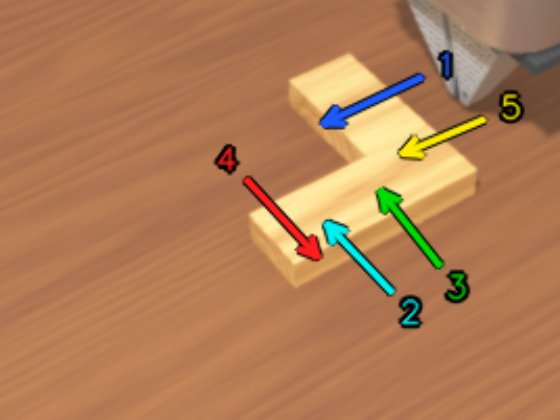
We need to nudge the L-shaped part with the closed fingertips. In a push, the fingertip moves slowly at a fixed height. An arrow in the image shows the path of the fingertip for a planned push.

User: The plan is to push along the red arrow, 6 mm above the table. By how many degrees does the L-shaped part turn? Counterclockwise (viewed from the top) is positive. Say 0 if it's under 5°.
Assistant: 32
